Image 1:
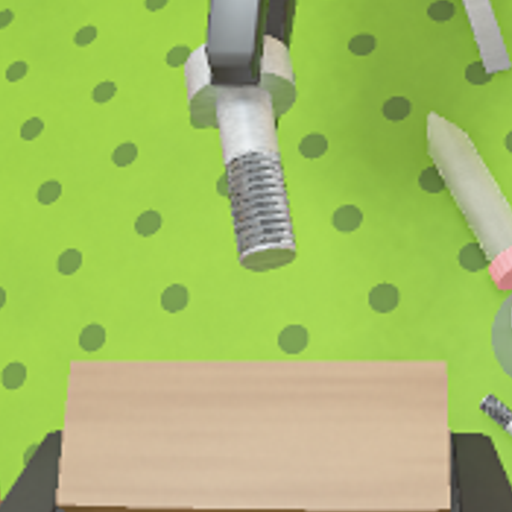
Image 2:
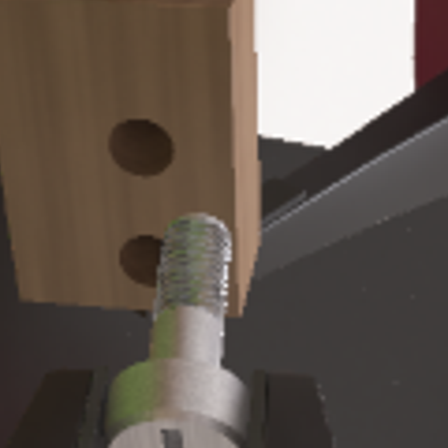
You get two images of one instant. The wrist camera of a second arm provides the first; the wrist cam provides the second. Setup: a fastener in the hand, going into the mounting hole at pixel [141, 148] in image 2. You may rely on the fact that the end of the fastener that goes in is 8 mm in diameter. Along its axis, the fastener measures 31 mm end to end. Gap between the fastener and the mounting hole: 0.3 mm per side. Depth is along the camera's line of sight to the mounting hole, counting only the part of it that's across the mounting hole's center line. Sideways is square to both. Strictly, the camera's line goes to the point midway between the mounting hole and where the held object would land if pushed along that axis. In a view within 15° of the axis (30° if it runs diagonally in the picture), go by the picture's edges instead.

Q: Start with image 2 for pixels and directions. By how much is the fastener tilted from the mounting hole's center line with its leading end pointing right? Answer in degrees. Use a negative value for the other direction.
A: -9

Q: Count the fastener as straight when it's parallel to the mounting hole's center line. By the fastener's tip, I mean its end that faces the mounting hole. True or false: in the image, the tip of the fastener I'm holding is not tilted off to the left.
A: False

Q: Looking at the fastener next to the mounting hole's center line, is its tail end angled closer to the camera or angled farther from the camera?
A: Farther

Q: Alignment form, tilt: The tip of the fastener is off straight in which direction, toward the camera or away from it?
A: The tip is off straight by 8° toward the camera.
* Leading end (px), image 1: (268, 259)
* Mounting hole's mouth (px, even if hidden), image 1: (287, 394)
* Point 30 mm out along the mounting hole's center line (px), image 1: (294, 198)
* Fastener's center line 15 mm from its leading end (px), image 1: (252, 158)
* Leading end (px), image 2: (197, 235)
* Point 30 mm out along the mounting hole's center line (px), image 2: (81, 293)
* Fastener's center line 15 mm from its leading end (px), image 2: (187, 335)
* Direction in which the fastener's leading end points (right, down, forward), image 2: [0.01, -0.73, 0.68]
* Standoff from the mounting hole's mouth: 15.0 mm
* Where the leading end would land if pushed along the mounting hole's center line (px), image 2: (219, 167)
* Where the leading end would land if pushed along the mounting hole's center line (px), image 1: (263, 366)

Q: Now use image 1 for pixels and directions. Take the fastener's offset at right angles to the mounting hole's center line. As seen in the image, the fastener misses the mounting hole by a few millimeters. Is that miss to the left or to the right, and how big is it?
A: To the left, 3.2 mm

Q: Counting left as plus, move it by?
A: -3.2 mm
